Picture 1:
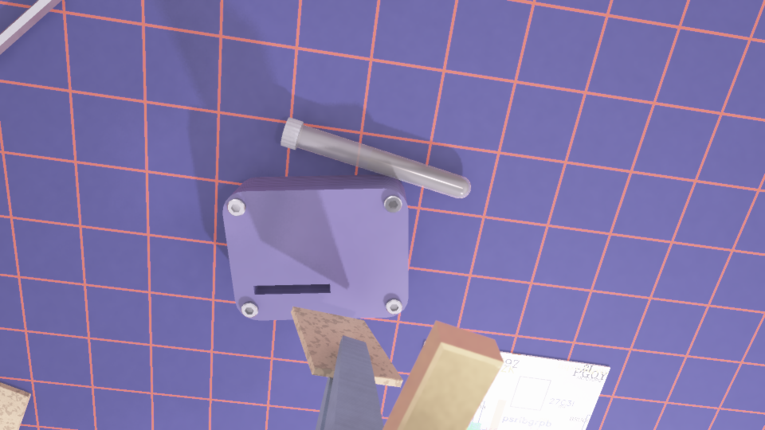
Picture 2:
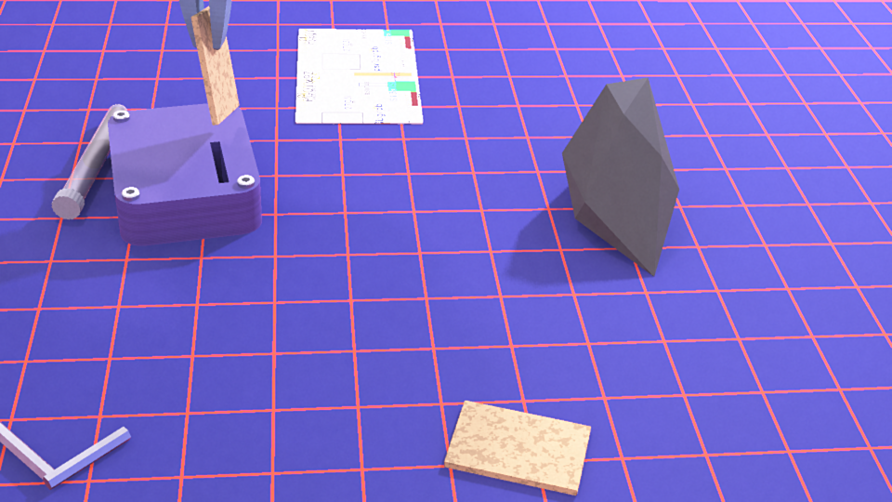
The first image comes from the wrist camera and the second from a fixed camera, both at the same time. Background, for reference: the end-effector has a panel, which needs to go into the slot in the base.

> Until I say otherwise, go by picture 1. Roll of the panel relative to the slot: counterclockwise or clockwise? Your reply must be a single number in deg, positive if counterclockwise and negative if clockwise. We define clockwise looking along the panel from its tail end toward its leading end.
-22
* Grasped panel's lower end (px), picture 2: [226, 115]
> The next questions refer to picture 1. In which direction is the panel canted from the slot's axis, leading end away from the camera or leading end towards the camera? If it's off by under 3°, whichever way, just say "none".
Away
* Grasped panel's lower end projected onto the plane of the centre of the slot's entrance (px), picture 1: [331, 300]
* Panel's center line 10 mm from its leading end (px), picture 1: [334, 328]
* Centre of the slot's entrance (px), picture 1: [292, 289]
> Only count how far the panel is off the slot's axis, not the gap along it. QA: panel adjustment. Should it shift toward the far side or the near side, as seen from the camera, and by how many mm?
Near side, 0.7 mm
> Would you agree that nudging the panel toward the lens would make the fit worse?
No
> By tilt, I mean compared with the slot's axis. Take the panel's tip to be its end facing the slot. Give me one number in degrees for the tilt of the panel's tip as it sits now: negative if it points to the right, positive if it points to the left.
+16°
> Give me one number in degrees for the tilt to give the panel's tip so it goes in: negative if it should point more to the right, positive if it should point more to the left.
-16°
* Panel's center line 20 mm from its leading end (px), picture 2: [216, 63]
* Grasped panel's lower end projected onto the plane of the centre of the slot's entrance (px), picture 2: [227, 140]
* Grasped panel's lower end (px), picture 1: [328, 316]
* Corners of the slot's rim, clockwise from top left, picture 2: [209, 142], [219, 141], [229, 182], [218, 183]
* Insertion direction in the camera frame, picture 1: [-0.02, -0.34, 0.94]
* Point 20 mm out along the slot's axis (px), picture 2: [216, 115]
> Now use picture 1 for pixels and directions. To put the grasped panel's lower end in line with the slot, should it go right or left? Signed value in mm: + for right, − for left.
-15.2
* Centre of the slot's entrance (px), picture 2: [219, 161]
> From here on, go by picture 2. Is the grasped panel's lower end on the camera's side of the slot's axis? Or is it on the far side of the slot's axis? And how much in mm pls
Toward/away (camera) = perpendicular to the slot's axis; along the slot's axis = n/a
14.8 mm to the far side
